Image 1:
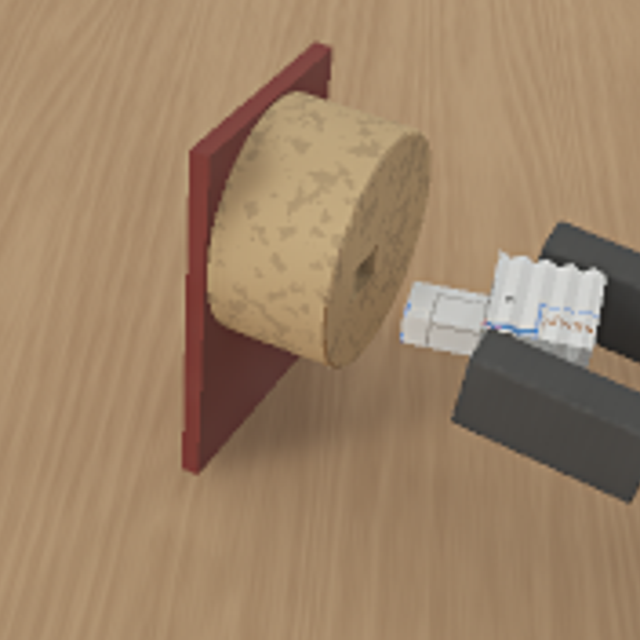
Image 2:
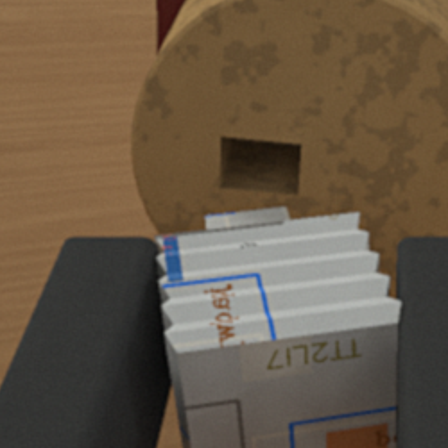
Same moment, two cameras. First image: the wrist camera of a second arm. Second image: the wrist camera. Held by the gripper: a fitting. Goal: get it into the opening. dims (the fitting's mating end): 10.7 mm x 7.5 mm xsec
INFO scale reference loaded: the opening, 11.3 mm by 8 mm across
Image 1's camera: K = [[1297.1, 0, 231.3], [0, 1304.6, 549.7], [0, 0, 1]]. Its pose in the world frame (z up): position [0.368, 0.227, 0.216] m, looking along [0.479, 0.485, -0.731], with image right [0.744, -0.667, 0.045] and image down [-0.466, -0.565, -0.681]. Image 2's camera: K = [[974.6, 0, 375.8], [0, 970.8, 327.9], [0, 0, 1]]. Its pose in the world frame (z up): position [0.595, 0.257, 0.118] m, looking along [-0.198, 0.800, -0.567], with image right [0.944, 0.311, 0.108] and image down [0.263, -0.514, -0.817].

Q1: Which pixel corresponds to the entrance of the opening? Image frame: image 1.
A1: (364, 273)
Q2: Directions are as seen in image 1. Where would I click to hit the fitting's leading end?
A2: (406, 311)
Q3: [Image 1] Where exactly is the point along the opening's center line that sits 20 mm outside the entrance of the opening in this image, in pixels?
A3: (452, 304)
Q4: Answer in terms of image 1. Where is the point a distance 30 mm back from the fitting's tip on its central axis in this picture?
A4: (549, 339)
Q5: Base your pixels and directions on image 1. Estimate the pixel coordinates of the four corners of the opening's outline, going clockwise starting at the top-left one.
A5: (378, 244), (373, 276), (350, 302), (355, 270)
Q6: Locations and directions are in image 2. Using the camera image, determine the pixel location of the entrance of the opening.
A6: (260, 166)
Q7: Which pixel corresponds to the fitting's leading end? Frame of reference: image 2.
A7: (247, 234)
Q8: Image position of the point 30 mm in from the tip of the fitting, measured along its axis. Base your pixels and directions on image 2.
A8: (282, 366)
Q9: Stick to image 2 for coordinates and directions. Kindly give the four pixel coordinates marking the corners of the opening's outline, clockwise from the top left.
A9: (220, 136), (301, 144), (298, 195), (219, 188)
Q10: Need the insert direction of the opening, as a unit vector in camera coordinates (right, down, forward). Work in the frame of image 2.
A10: [-0.01, -0.57, 0.82]
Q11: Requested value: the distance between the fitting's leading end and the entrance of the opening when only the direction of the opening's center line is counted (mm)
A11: 10.8 mm
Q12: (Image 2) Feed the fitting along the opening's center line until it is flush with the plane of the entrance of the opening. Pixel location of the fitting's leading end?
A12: (255, 197)
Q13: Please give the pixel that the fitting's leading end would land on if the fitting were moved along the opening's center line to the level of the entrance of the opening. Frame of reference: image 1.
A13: (360, 294)
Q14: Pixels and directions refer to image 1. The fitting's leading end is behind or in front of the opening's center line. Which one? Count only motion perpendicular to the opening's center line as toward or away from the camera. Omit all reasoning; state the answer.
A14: Behind
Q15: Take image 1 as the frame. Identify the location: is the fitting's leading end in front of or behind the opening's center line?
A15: Behind
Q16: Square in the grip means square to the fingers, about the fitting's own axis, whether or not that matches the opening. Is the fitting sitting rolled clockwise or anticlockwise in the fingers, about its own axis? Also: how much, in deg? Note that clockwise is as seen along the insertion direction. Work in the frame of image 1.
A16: 0°
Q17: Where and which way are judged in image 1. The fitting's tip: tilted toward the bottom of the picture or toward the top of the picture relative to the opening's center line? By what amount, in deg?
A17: Down, 8°
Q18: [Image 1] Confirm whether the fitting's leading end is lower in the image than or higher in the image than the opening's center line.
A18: Lower
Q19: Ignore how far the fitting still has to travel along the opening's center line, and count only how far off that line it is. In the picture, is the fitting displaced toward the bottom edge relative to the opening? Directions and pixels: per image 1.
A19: Yes
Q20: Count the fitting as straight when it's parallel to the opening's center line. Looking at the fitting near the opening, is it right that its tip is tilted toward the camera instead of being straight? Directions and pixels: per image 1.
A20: Yes
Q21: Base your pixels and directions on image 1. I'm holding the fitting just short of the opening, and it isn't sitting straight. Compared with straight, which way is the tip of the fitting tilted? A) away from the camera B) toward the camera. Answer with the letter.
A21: B
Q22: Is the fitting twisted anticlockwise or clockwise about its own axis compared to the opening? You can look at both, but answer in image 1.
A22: Anticlockwise
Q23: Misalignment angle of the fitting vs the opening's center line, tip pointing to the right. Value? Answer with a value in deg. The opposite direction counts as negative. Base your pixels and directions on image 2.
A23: -13
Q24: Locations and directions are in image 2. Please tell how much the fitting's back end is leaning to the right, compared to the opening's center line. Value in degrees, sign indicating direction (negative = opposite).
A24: 13
